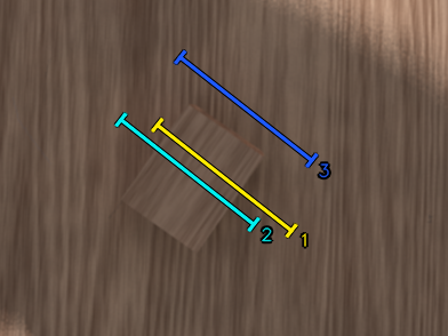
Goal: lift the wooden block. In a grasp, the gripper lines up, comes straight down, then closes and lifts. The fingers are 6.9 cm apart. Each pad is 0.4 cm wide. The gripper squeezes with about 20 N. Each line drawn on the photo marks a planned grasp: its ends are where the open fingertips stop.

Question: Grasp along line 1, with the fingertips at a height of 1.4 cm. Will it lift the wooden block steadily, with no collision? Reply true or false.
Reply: true
